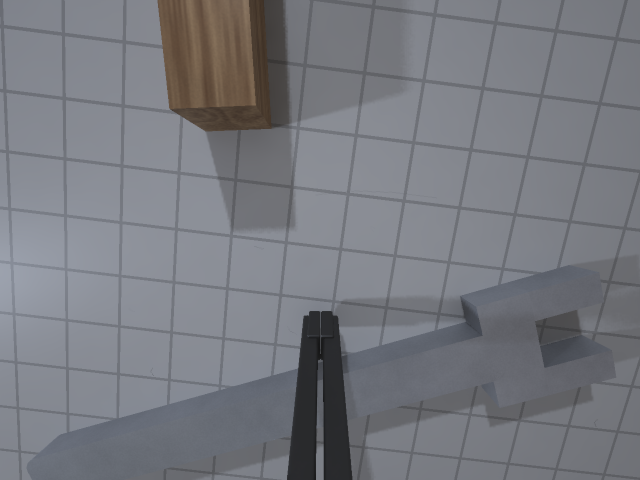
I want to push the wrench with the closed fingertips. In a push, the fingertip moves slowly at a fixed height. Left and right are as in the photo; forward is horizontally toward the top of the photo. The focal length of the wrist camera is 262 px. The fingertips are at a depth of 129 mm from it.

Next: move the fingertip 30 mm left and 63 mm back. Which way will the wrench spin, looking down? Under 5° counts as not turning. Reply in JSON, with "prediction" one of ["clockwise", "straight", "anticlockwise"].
{"prediction": "anticlockwise"}

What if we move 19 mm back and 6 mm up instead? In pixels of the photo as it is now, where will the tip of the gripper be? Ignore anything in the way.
(320, 365)

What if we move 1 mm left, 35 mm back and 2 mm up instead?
(318, 389)

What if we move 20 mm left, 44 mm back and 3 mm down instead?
(283, 398)
